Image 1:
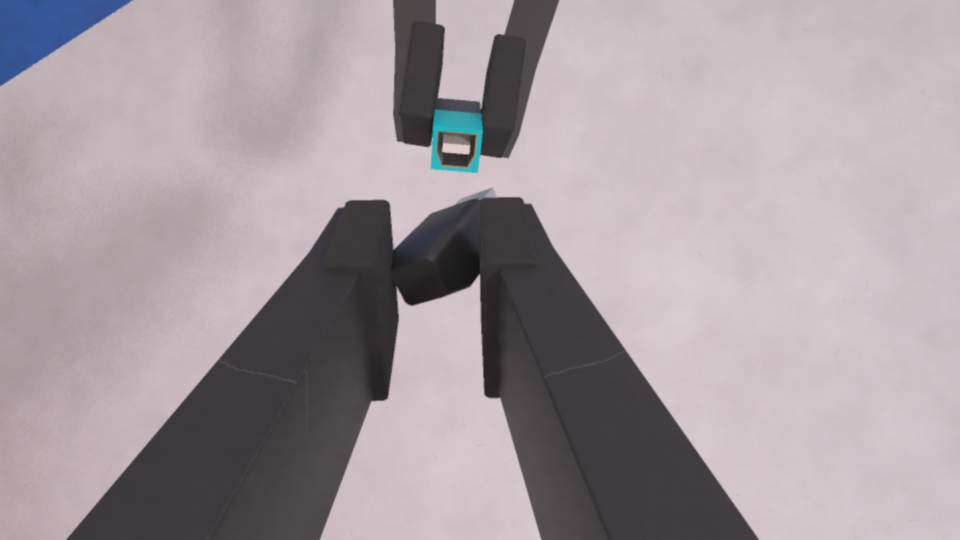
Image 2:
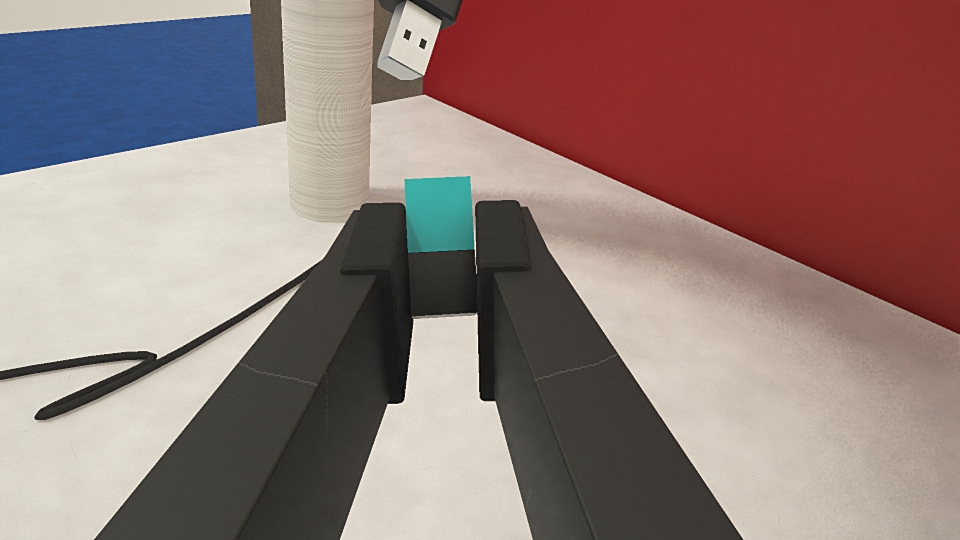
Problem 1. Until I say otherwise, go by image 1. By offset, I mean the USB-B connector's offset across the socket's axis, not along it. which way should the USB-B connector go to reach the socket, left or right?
left
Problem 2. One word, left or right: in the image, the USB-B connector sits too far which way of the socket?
right
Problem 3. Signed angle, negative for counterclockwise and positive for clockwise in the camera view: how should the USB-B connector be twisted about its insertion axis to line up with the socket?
31°
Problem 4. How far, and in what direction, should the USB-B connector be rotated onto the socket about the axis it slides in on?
31 degrees clockwise
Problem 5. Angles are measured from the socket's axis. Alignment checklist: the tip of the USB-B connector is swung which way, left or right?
right
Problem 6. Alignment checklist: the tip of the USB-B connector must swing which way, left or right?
left
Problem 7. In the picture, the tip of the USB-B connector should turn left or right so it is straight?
left
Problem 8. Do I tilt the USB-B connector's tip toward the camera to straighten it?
Yes.
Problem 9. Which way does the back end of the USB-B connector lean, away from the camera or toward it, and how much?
Toward the camera, 2 degrees.
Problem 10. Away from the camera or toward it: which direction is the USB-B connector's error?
Away from the camera.
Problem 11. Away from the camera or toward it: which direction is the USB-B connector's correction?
Toward the camera.
